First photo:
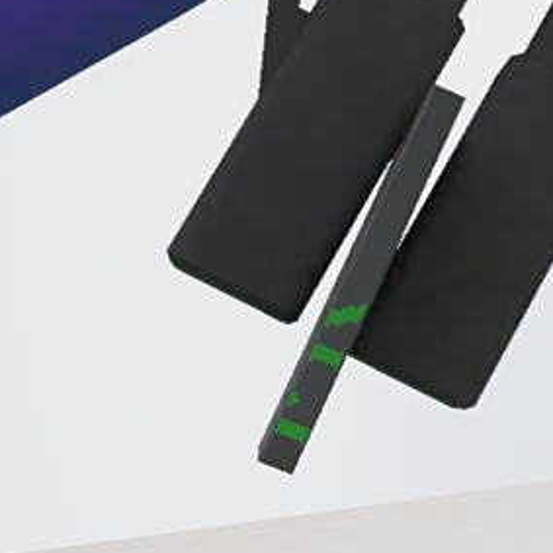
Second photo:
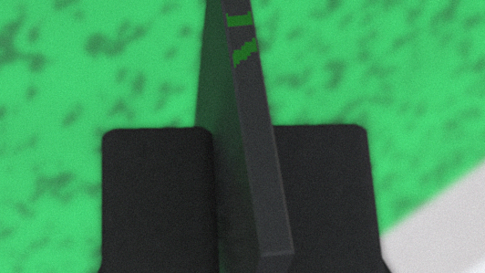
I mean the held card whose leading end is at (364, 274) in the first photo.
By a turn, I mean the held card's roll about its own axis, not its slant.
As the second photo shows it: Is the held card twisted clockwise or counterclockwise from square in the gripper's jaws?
Counterclockwise
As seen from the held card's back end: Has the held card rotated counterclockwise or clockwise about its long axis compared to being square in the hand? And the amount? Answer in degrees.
Clockwise, 4.8 deg
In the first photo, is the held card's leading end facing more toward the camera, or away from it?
Toward
